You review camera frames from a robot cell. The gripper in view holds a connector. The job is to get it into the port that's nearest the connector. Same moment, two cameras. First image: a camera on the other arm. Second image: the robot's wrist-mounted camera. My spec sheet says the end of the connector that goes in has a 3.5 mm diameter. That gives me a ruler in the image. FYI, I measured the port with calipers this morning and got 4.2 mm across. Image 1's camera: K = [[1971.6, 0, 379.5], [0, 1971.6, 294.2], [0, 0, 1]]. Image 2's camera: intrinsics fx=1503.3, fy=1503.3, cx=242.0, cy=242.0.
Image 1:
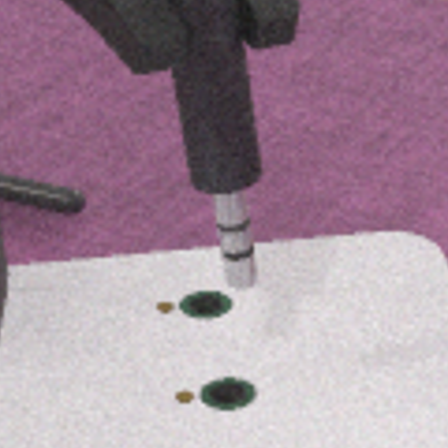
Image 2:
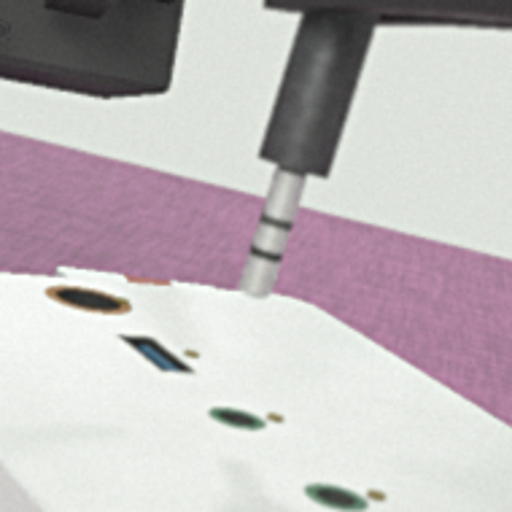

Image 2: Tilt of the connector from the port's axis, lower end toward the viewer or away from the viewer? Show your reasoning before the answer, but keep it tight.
If it were straight, the connector would be seen about 76° from end-on
It's seen about 82° from end-on
Its top leans 82 - 76 = 6° away from the viewer, so its lower end points toward the viewer
Final answer: Toward

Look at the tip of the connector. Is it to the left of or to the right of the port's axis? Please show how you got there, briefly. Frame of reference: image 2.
Lower end at (252, 296), port at (237, 418)
Gap along the axis ≈ 14.0 mm
Pushed straight in, it lands at (223, 420)
Its miss has a component of 13.2 px to the left
Scale that way ≈ 9.35 px/mm
Offset = 13.2 / 9.35 = 1.4 mm
Final answer: Left

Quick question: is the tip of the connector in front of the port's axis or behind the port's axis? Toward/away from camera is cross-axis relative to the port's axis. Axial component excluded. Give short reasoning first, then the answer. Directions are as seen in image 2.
Image 2: lower end at (252, 296), port at (237, 418)
Image 1: lower end at (242, 283), port at (228, 394)
Let g be the gap along the axis, d the offset away from image 2's camera, and s the offset to the right in image 2
s ≈ -1.4 mm
In image 2 it looks 12.8 mm out along the axis: 0.95 g + 0.32 d = 12.8
In image 1 it looks 12.1 mm out along the axis: 0.83 g - 0.5 d + 0.26 s = 12.1
Solving: g = 14.0 mm, d = -1.6 mm
Final answer: In front

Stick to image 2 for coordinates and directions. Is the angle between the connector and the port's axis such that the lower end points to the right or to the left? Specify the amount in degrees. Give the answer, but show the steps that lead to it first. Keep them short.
Lower end at (252, 296)
30 mm back along its center line: (339, 18)
If it were straight, that would be at (320, 13)
The difference has a component of 19.4 px to the right
At about 9.88 px/mm, that's 19.4 / 9.88 = 2.0 mm
Its top leans asin(2.0 / 30) = 4° that way, so its lower end points to the left
Final answer: Left, 4 degrees

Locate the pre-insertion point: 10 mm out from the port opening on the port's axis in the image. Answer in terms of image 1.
(225, 319)

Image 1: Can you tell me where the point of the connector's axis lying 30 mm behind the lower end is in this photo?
(205, 40)

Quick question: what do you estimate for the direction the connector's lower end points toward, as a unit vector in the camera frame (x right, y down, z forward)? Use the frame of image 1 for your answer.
[0.09, 0.82, 0.57]

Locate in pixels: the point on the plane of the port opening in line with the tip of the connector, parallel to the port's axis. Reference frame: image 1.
(245, 389)
